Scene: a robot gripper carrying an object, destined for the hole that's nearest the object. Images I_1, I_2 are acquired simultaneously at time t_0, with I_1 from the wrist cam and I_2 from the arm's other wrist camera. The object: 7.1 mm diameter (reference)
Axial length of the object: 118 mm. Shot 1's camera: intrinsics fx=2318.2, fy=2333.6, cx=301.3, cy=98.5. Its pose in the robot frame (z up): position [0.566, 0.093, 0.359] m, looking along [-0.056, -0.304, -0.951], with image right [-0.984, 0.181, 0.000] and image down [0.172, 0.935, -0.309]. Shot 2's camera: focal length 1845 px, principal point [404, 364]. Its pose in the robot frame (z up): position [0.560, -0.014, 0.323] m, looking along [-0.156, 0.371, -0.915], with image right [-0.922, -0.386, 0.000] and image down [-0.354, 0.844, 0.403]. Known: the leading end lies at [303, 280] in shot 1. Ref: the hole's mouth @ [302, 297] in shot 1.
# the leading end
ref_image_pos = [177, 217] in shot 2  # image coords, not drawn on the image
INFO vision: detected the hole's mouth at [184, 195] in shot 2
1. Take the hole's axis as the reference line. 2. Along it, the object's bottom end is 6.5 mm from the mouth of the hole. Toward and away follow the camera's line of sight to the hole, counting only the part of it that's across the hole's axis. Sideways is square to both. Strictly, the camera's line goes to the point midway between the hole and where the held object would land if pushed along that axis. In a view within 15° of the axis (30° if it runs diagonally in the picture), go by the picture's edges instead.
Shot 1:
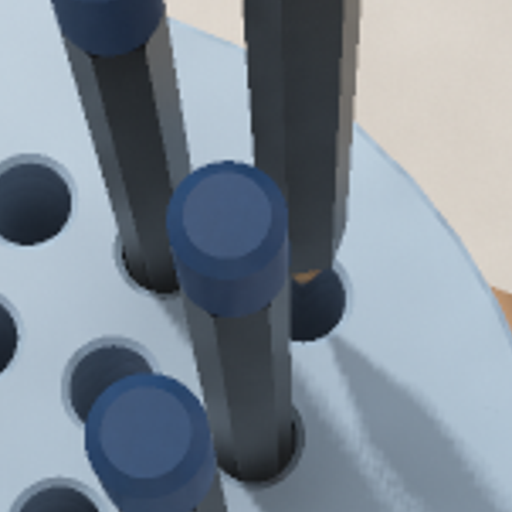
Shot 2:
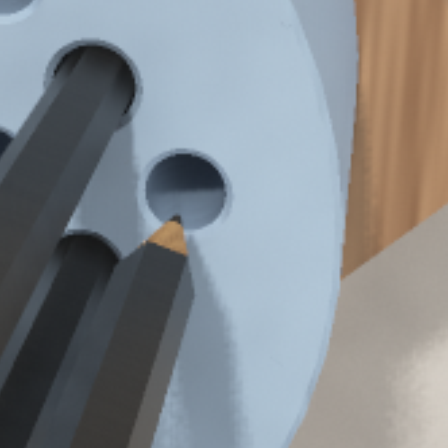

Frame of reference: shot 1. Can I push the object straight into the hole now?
Yes. It's lined up and straight, so guide it straight in.
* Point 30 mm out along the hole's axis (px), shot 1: [303, 209]
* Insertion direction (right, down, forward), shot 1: [0.00, 0.31, 0.95]
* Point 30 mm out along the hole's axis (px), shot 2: [144, 312]
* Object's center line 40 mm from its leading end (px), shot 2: [114, 399]
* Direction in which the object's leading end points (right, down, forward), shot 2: [0.00, -0.40, 0.91]
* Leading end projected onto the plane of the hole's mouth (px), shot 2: [184, 195]
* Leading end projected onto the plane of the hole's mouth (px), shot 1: [303, 298]
